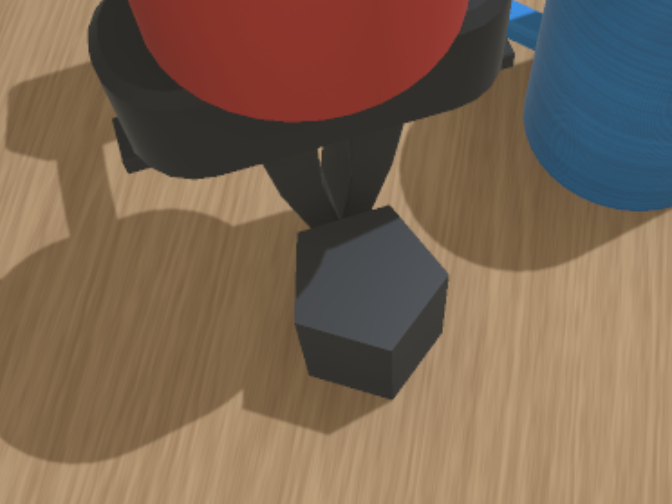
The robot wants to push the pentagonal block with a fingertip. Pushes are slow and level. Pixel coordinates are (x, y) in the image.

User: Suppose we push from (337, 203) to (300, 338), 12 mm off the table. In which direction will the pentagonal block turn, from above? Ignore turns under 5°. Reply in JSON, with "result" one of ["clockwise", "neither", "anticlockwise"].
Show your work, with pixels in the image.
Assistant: In the image, it goes mostly down.
The center of mass is at (366, 306). Projected to the push's height, it's at (368, 320).
The push's line passes left of the center of mass.
Pushing down, left of the center of mass, turns it counterclockwise.
Answer: {"result": "anticlockwise"}
